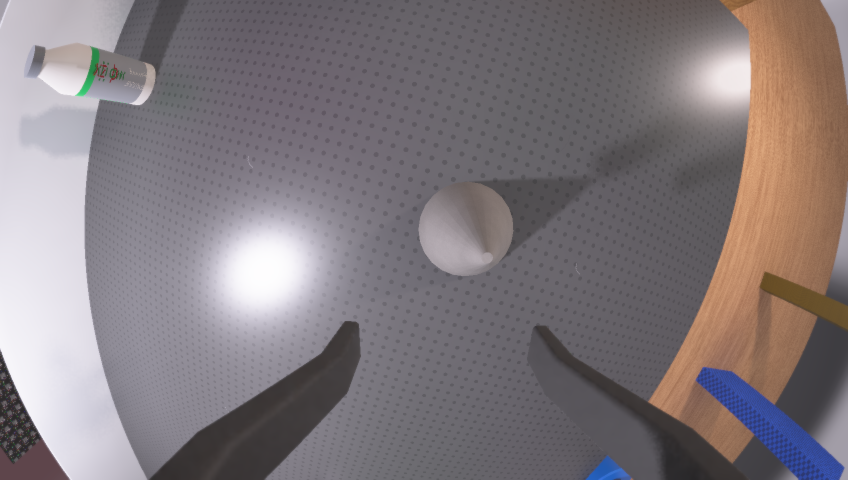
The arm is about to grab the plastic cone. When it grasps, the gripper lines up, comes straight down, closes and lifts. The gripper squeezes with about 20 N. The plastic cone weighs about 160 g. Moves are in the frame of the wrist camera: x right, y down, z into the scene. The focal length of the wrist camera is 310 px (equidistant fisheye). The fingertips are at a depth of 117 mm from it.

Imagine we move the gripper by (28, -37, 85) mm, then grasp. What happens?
It's held firmly, and lifts cleanly.

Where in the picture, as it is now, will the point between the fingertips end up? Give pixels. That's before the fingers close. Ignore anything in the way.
(479, 247)

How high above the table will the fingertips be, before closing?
60 mm
